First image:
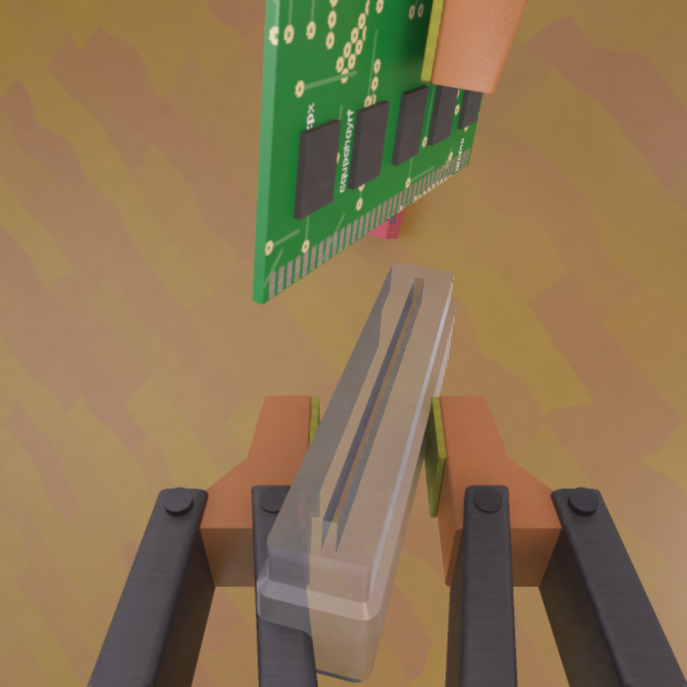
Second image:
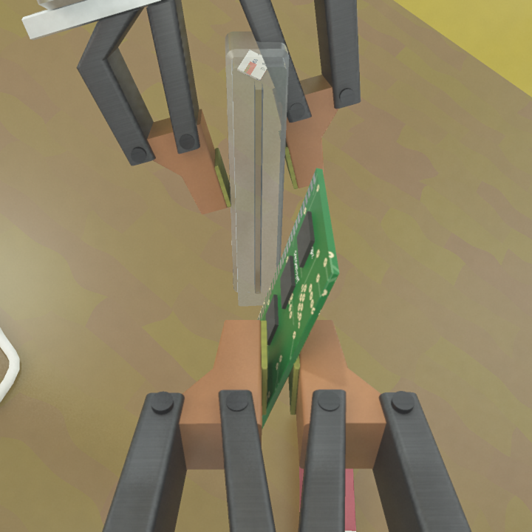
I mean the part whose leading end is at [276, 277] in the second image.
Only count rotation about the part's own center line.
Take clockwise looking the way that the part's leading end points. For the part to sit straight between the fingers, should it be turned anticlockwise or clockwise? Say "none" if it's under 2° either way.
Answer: Anticlockwise
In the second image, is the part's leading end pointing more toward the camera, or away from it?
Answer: Away
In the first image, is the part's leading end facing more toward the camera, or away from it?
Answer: Away
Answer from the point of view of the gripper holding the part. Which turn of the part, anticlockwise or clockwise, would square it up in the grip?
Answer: Anticlockwise
